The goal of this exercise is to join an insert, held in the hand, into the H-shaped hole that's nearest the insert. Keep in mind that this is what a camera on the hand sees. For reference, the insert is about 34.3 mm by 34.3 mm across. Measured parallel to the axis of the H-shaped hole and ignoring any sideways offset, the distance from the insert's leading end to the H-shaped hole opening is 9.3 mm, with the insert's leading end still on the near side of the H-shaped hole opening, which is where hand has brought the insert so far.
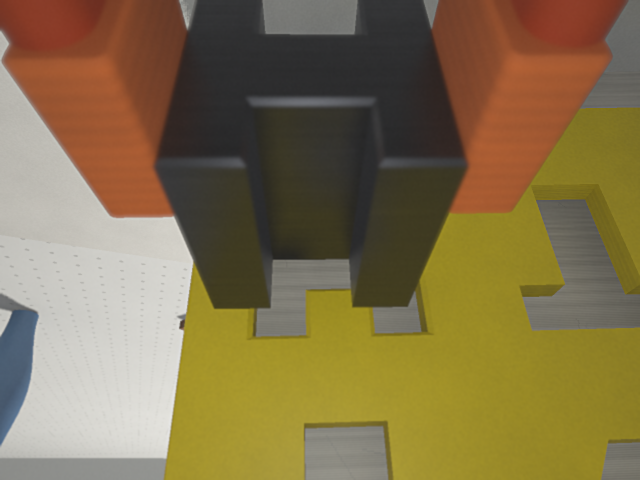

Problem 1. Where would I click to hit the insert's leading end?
[310, 230]

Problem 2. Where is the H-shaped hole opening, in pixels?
[336, 255]

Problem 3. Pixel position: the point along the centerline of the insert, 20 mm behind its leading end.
[310, 160]

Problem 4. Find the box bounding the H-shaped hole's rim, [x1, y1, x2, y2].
[252, 190, 426, 333]

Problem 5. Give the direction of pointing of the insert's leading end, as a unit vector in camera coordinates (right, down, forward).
[-0.02, 0.55, 0.84]

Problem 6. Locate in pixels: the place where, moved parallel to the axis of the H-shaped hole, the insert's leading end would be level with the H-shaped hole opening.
[311, 253]

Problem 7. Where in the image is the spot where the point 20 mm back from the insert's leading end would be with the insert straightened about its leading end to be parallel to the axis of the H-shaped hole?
[309, 163]

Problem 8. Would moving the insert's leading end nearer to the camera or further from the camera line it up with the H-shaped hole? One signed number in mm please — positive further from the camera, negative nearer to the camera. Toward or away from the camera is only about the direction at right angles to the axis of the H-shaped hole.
-0.3

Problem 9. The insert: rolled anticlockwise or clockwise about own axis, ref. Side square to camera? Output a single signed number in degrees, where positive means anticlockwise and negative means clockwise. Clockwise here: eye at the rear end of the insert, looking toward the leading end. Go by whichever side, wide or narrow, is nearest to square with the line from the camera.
+1

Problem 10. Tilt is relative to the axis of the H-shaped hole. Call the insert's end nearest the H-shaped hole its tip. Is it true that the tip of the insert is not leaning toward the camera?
No

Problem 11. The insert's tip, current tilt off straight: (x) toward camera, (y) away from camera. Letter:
x
